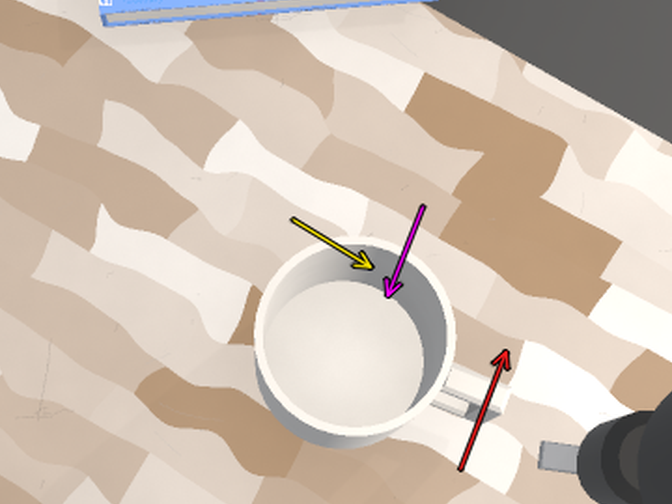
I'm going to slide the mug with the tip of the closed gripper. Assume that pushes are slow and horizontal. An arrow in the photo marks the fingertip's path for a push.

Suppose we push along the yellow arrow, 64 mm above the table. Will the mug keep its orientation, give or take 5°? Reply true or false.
false

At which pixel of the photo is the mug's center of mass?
[360, 356]

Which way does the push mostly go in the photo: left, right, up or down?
right

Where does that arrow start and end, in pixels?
From [293, 219] to [370, 266]
